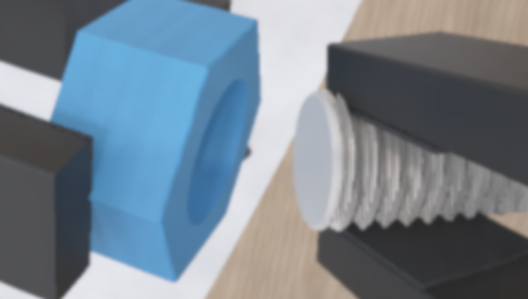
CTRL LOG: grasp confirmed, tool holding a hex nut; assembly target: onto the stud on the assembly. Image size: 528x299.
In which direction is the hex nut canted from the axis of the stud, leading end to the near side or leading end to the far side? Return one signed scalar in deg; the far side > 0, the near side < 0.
-25
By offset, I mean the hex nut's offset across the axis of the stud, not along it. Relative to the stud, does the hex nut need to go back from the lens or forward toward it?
Back from the lens, 1 mm.
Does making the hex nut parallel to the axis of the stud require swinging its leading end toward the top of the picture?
yes
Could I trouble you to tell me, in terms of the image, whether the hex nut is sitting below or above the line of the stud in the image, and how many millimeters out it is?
Above, 1 mm
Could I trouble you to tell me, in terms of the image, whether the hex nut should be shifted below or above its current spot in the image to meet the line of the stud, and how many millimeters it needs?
Below, 1 mm
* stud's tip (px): (311,160)
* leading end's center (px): (219,152)
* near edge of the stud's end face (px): (332,160)
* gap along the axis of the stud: 13 mm
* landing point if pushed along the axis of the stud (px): (314,151)
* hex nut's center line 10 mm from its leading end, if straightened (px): (142,152)
